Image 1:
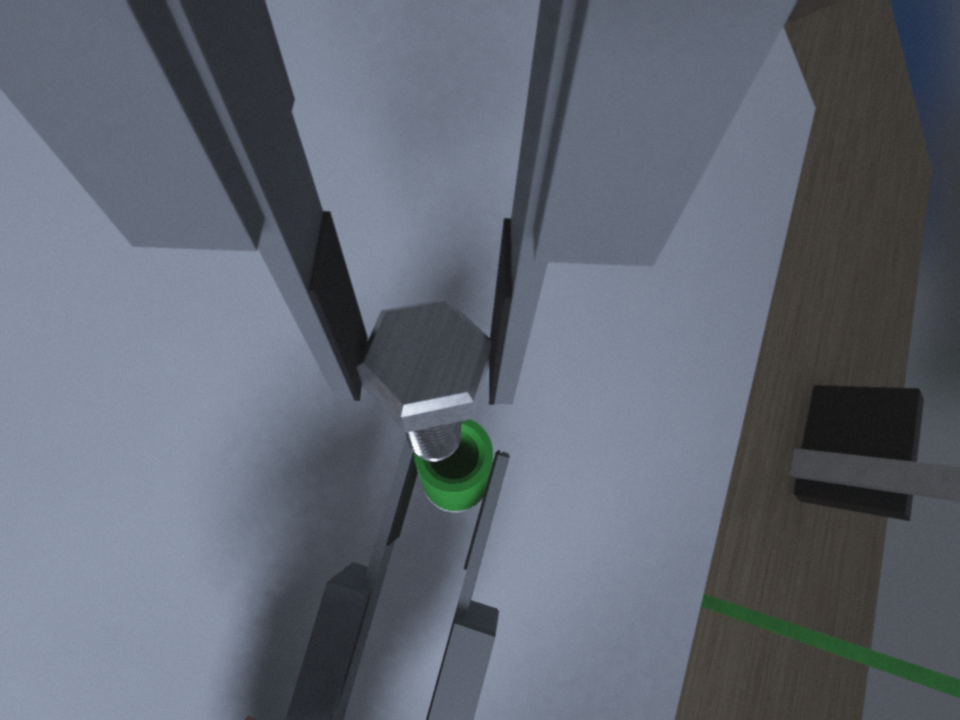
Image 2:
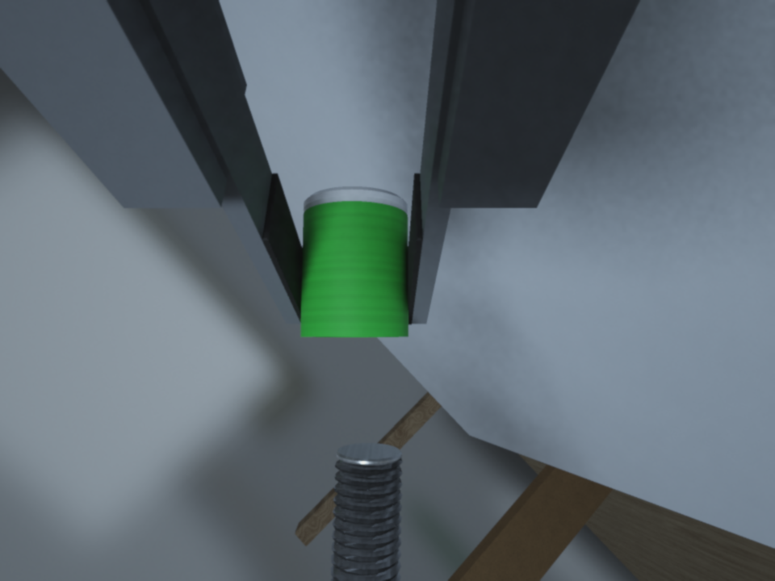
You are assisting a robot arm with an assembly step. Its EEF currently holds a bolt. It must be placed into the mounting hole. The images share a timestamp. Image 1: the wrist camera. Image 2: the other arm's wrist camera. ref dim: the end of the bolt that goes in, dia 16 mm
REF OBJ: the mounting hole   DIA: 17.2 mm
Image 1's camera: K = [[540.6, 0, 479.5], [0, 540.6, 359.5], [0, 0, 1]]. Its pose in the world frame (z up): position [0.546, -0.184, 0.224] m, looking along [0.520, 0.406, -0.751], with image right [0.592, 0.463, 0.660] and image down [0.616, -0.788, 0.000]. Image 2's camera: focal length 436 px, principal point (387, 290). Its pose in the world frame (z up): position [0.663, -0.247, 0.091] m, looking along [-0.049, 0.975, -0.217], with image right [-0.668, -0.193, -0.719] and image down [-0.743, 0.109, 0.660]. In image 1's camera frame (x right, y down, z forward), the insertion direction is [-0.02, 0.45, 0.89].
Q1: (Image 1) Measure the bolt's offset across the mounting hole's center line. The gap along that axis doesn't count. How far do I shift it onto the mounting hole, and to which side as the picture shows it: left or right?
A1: 5.3 mm to the right
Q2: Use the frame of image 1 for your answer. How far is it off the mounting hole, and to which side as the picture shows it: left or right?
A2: 5.3 mm to the left
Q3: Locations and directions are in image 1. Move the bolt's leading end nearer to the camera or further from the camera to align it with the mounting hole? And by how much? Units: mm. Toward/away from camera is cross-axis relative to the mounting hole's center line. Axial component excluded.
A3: further, 2.2 mm
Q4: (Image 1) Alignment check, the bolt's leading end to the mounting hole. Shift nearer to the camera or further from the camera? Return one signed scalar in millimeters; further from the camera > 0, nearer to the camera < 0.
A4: 2.2
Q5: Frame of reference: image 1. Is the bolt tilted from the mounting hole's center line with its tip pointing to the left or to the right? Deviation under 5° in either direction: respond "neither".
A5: neither
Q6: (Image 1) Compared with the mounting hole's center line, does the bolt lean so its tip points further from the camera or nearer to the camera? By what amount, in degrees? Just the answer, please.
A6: further, 0.3°
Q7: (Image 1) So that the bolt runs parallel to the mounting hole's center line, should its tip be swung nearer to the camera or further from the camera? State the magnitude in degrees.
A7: nearer, 0.3°
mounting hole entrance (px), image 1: (453, 452)
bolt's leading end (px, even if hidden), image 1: (434, 435)
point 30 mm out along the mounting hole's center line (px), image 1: (450, 421)
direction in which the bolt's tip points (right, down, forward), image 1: [-0.04, 0.45, 0.89]
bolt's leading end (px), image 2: (369, 450)
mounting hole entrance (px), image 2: (355, 336)
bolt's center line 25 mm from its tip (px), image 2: (365, 564)
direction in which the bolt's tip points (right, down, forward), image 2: [0.02, -0.99, 0.11]
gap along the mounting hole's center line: 26.4 mm
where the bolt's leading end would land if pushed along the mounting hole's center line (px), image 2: (369, 336)
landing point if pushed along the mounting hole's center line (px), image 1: (439, 461)
